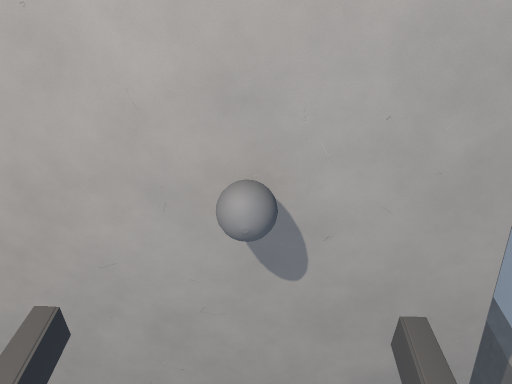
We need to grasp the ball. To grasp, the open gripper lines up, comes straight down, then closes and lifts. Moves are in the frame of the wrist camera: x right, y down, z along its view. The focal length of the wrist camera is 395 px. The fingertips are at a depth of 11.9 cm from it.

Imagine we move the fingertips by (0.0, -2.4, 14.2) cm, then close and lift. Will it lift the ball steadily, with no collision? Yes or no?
Yes
